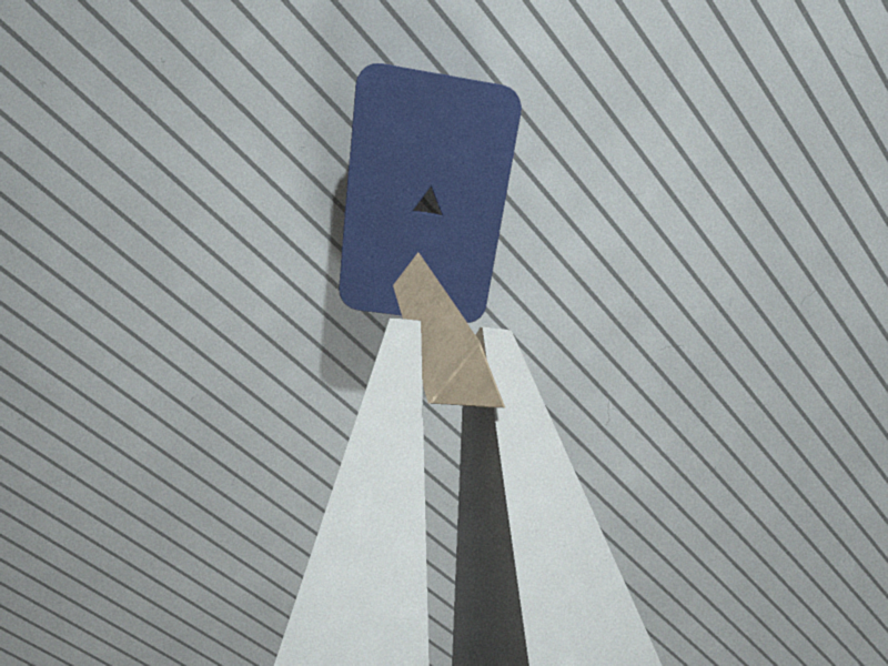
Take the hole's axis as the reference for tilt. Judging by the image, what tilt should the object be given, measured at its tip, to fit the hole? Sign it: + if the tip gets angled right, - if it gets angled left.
6°
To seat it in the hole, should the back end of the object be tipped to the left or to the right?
left
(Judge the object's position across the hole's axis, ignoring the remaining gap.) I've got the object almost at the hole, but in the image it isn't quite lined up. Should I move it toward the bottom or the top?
top
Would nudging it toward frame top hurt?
No
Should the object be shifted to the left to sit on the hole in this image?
No
